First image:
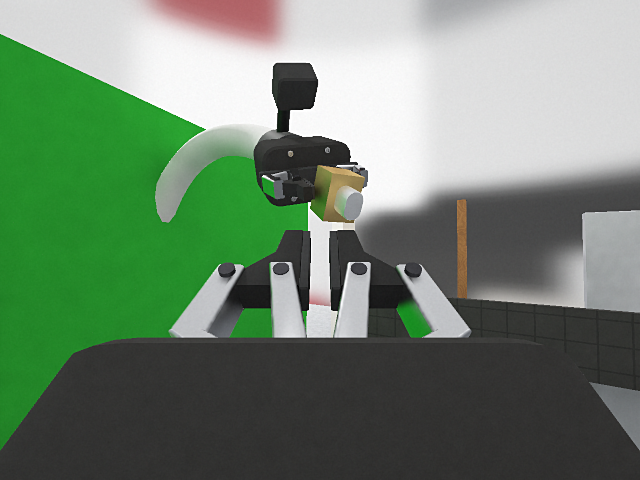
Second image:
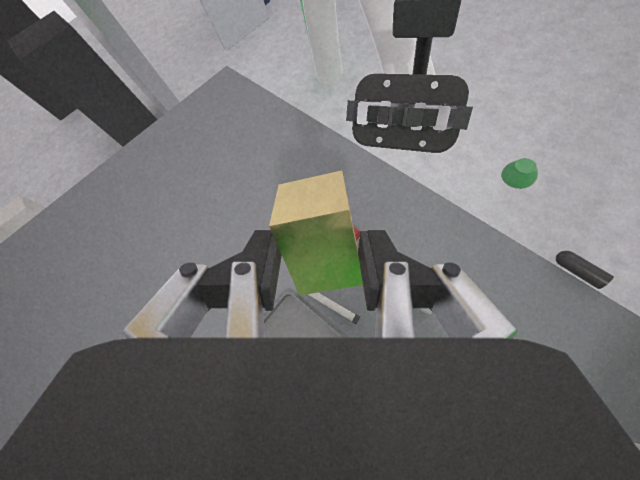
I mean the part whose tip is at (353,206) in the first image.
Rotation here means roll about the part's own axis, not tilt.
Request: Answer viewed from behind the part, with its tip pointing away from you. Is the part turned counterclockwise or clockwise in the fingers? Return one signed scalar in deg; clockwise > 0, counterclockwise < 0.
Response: -13
